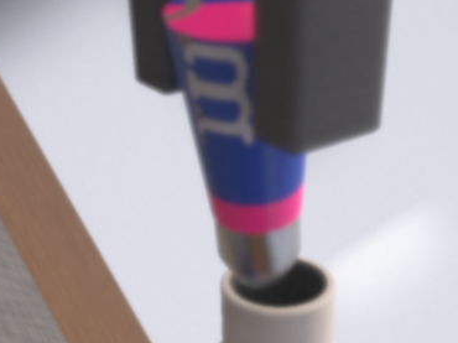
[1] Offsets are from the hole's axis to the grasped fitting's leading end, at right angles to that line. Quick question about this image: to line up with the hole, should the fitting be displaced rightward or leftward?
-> It should be displaced rightward.
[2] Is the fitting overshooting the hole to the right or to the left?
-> left
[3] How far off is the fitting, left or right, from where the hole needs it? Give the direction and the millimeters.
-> 2.5 mm left
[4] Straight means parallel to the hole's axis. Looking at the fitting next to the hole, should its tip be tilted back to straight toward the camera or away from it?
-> Its tip should be tilted back toward the camera.
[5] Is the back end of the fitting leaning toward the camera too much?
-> Yes
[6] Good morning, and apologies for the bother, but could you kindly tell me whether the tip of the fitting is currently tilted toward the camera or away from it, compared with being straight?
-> Away
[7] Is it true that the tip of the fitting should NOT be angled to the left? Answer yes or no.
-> no
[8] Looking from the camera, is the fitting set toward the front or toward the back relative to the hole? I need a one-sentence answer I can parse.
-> It is set toward the front.
